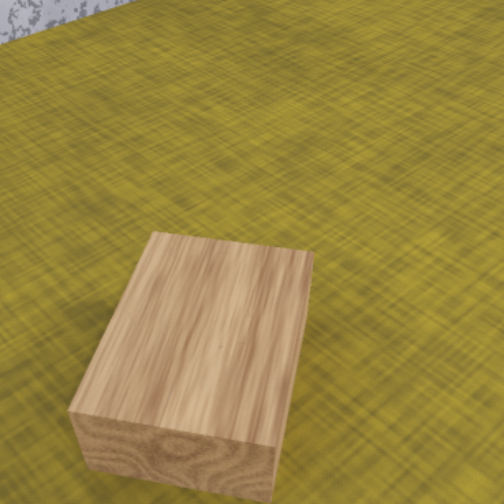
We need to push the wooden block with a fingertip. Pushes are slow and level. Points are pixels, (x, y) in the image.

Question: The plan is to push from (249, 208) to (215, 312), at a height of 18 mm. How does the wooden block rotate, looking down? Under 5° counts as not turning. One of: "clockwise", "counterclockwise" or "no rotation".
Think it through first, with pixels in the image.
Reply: In the image, it goes mostly down.
The center of mass is at (206, 355). Projected to the push's height, it's at (205, 342).
The push's line passes through the center of mass.
Pushing down, through the center of mass, slides it with almost no turn.
Answer: no rotation
